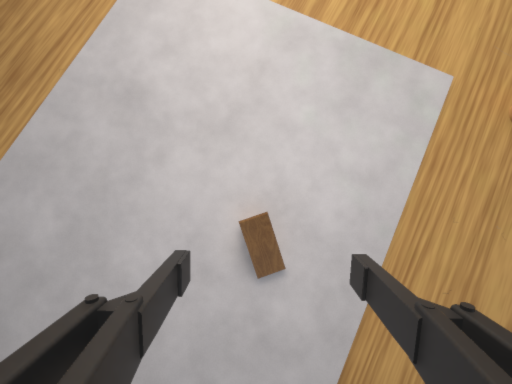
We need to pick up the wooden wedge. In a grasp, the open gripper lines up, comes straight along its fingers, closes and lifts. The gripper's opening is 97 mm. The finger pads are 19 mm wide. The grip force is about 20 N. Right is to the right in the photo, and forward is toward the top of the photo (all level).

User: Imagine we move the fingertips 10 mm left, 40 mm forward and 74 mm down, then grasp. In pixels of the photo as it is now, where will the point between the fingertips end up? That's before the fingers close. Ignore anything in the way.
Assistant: (253, 214)

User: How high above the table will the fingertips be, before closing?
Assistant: 15 mm

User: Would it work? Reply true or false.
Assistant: true
